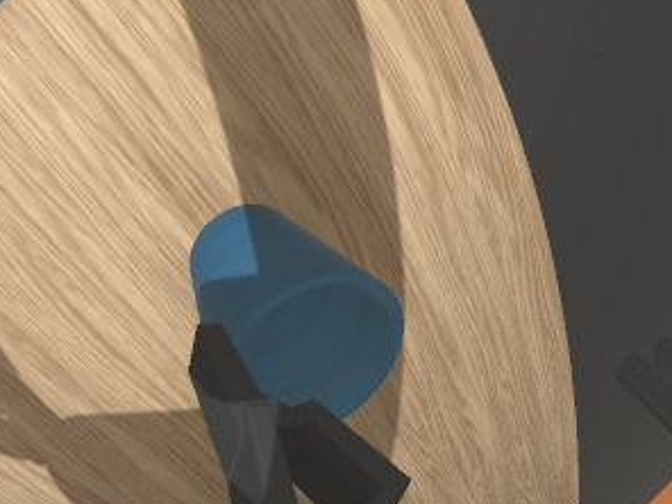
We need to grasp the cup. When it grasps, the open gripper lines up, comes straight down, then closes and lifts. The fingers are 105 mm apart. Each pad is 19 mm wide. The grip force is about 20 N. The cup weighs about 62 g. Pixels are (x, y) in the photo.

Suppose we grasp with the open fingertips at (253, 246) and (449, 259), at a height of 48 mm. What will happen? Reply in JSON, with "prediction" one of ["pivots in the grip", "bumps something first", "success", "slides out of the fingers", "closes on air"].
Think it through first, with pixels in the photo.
Way in: a finger hits the cup at (294, 286).
Answer: {"prediction": "bumps something first"}
